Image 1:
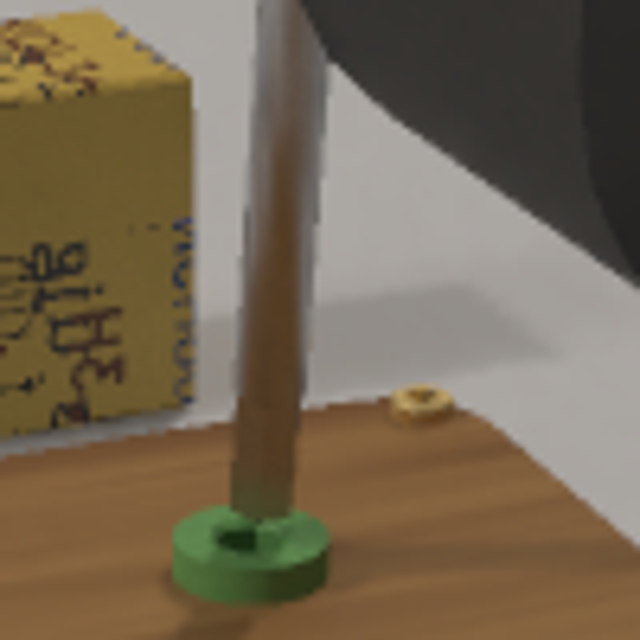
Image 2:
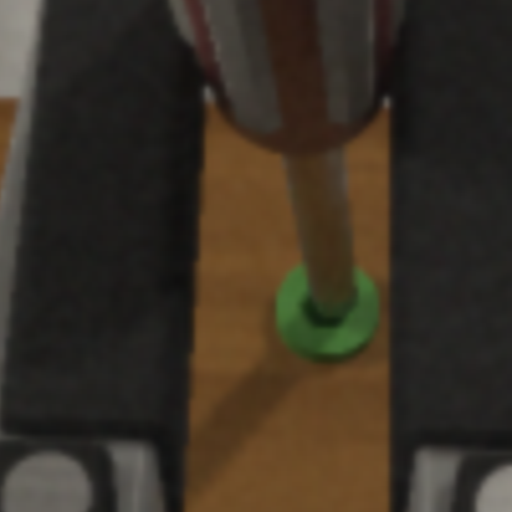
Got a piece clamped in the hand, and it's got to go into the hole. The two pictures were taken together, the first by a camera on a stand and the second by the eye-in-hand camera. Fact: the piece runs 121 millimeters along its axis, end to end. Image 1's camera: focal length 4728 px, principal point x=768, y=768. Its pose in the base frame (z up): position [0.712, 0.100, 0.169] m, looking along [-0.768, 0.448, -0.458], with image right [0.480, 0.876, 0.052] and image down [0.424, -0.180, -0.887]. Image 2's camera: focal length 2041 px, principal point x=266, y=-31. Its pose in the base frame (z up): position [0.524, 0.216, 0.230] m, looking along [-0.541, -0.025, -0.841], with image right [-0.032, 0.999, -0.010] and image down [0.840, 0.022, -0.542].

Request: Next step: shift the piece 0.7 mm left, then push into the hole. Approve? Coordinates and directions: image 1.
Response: Not yet. Swing the piece's top 3 deg left and 13 deg farther from the camera, pivoting on its leading end. Then make that move, and slide it straight in.
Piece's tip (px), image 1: x=261, y=505
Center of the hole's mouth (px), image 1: x=251, y=535
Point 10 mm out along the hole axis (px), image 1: x=251, y=401
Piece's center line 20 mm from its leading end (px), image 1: x=278, y=264
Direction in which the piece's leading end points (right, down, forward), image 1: [-0.12, 0.76, 0.64]
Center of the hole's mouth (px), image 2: x=327, y=305
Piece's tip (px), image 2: x=334, y=298
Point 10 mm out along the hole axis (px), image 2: x=329, y=264
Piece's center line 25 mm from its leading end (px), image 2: x=327, y=248
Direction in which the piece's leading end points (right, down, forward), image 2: [0.06, 0.34, 0.94]
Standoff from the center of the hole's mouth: 2.2 mm
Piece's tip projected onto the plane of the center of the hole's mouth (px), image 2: x=334, y=307
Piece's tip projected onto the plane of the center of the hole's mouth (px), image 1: x=261, y=535
